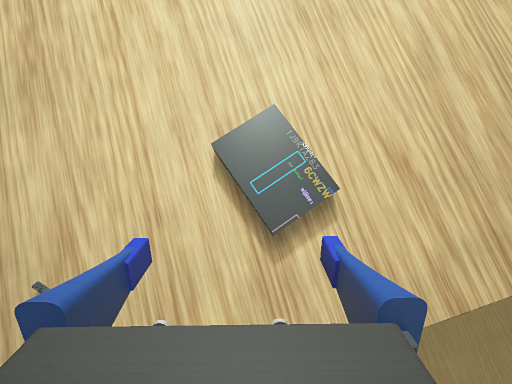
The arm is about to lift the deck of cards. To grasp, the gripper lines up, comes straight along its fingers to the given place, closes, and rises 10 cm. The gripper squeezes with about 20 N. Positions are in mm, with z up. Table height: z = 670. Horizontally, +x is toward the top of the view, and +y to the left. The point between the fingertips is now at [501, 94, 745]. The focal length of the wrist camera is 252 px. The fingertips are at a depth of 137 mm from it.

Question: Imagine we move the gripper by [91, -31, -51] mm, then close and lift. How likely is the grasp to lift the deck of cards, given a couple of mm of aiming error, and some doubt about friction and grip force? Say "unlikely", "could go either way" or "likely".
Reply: unlikely
